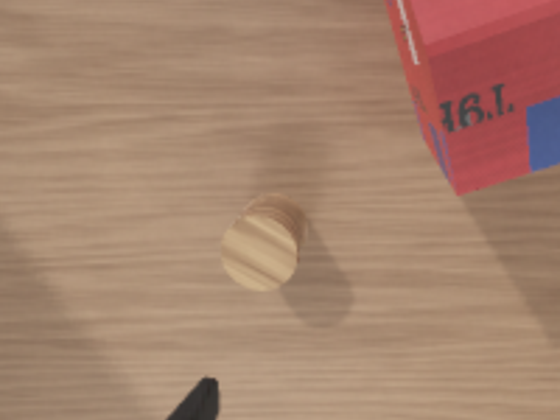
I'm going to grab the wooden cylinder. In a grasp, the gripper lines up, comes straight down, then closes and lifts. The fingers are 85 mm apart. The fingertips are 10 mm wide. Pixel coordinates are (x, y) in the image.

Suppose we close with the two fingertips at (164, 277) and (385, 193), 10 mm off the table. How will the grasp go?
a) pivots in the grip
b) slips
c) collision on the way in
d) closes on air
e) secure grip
e
